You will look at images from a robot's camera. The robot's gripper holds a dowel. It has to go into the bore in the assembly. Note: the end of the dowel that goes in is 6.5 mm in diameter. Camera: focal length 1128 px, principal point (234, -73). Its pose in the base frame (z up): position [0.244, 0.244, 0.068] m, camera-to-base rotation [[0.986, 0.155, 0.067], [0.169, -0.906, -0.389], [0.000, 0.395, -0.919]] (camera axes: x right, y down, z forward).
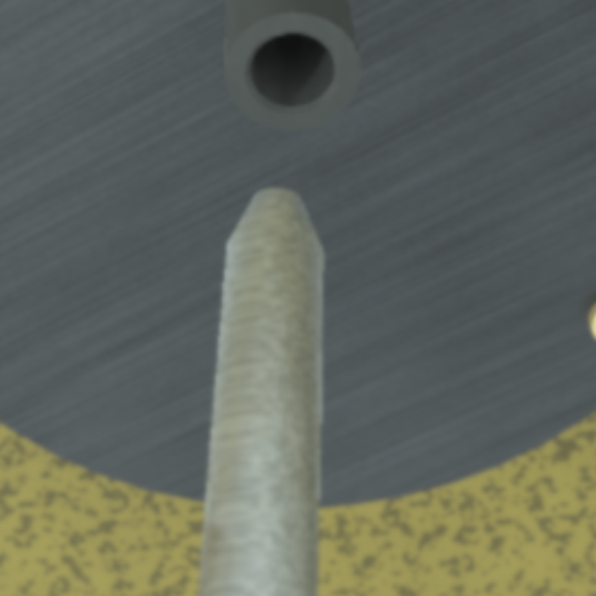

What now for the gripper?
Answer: Tilt the dowel's tail end 6 degrees right and 20 degrees closer to the camera, pivoting on its tip. Move the dowel 1.9 mm right and 1.7 mm closer to the camera. Then slide it straight in.
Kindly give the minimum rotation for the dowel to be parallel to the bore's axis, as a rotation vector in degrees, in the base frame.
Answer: [-21, 1, 0]
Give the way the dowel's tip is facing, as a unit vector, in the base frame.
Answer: [0.01, 0.35, -0.94]
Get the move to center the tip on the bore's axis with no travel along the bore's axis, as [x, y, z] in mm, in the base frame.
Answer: [1.4, 2.1, 0.0]
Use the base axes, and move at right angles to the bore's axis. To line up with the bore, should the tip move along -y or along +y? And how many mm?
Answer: +y, 2.1 mm
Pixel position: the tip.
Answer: (277, 201)
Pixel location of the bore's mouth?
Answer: (292, 73)
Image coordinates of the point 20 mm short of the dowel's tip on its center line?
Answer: (262, 504)
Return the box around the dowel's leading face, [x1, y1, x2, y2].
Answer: [253, 187, 301, 214]
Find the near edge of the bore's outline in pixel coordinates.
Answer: (290, 36)
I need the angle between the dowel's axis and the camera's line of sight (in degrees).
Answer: 57 degrees
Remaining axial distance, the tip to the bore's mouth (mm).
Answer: 14.3 mm
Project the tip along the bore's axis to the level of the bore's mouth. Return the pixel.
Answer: (271, 92)
